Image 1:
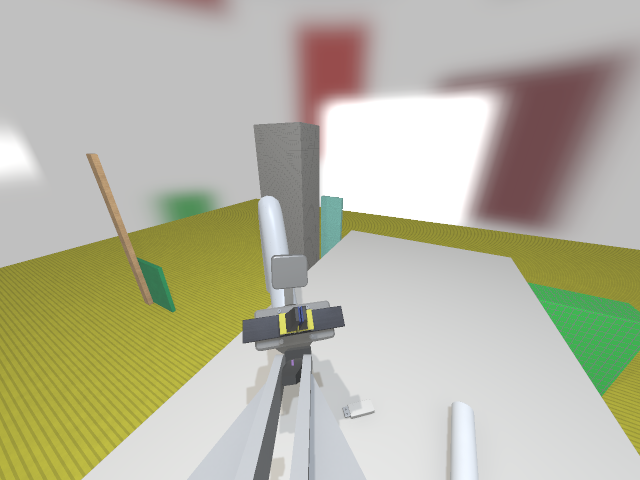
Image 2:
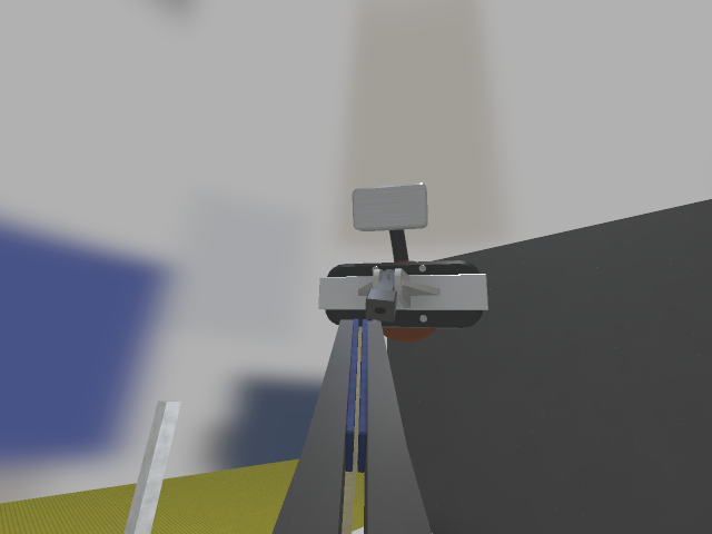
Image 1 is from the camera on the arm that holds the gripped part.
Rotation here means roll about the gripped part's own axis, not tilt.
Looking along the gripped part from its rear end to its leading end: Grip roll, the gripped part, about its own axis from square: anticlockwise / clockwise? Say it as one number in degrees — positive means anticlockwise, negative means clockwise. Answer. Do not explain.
+7
